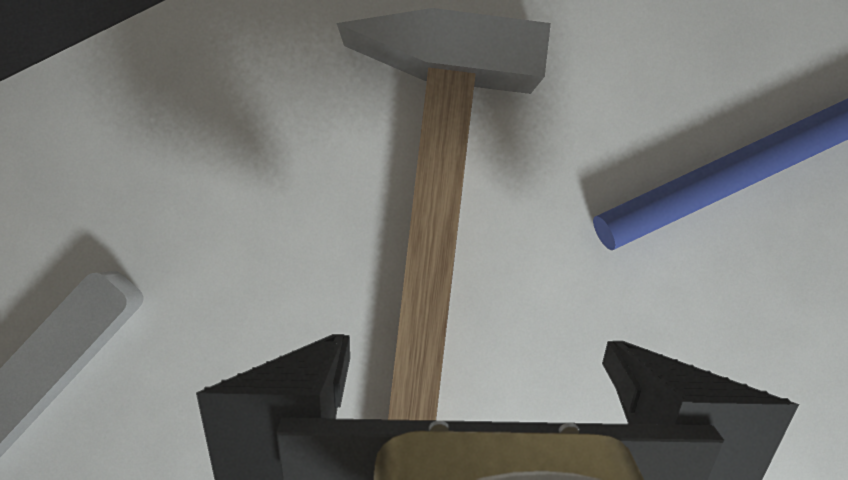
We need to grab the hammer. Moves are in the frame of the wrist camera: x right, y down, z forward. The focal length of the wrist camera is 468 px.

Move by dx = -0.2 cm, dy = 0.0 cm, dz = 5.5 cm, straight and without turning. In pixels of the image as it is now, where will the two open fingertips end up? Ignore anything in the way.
(364, 320) and (557, 325)

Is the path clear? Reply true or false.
false
